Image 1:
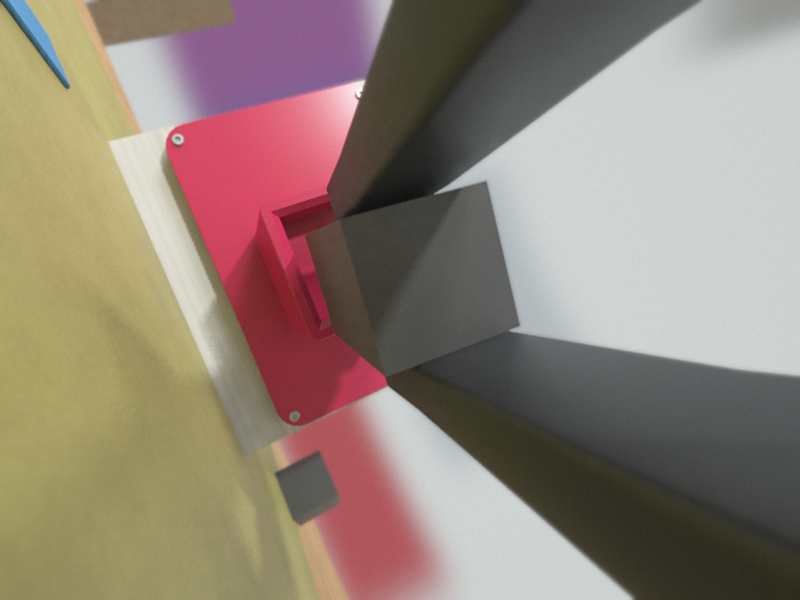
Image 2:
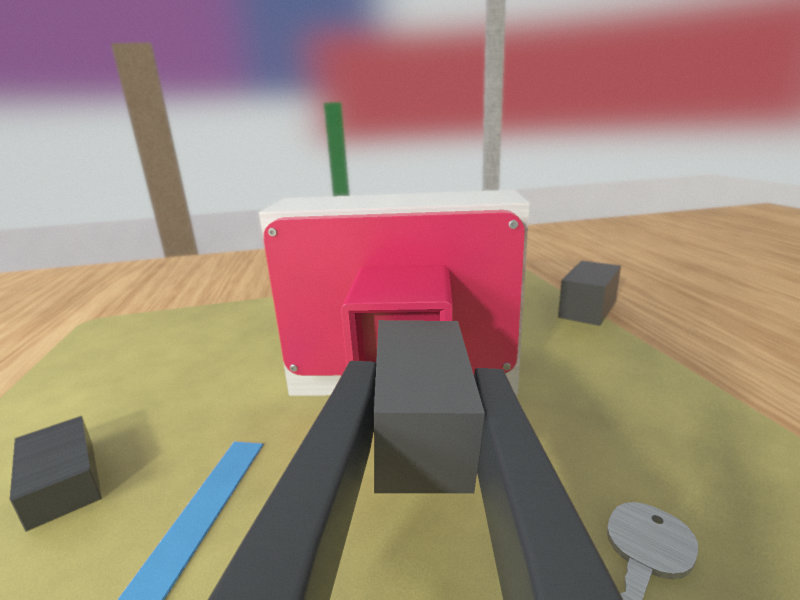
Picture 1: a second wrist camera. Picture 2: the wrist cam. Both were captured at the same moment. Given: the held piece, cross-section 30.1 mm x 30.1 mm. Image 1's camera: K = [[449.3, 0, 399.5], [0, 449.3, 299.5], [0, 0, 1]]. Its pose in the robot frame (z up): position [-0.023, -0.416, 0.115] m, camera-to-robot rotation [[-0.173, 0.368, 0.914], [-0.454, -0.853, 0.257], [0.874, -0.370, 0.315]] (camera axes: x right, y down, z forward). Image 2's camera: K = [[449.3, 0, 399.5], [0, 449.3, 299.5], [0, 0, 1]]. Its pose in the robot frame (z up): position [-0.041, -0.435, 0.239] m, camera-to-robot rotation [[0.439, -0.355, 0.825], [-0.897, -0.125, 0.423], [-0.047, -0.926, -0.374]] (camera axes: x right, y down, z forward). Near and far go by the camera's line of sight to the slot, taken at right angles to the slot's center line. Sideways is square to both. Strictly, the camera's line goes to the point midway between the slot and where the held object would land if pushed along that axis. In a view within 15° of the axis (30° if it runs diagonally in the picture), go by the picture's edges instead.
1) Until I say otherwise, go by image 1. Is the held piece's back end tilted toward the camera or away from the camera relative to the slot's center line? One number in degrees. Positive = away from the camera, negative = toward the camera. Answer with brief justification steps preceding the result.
If it were straight, the held piece would be seen about 16° from end-on
It's seen about 14° from end-on
Its back end leans 16 - 14 = 2° toward the camera, so its tip points away from the camera
=> -2

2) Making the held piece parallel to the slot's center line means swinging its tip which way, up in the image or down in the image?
Down

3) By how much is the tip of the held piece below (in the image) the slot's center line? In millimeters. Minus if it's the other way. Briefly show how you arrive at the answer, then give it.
Tip at (367, 271), slot at (352, 250)
Gap along the axis ≈ 3.7 mm
Pushed straight in, it lands at (364, 272)
Its miss has a component of 24.2 px down in the image
Scale that way ≈ 3.24 px/mm
Offset = 24.2 / 3.24 = 7.5 mm
=> 7.5

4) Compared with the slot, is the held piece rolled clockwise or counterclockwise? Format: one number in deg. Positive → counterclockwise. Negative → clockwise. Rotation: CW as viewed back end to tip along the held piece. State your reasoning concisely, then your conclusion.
Across its tip, its midline runs from (353, 222) to (381, 318)
Matched to the slot, that would run from (350, 223) to (384, 316)
So it's rolled about 4° clockwise
=> -4
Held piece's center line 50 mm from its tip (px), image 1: (429, 276)
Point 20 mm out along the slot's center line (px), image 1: (370, 241)
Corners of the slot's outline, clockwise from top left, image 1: (279, 216), (381, 183), (418, 282), (322, 322)
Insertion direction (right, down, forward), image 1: [-0.33, 0.02, 0.94]
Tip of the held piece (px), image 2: (416, 354)
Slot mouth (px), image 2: (398, 352)
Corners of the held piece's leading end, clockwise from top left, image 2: (378, 320), (457, 321), (452, 386), (378, 385)
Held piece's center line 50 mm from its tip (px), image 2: (425, 445)
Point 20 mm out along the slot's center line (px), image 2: (394, 379)
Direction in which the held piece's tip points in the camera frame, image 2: [-0.02, -0.42, 0.91]
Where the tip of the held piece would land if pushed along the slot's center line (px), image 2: (417, 350)
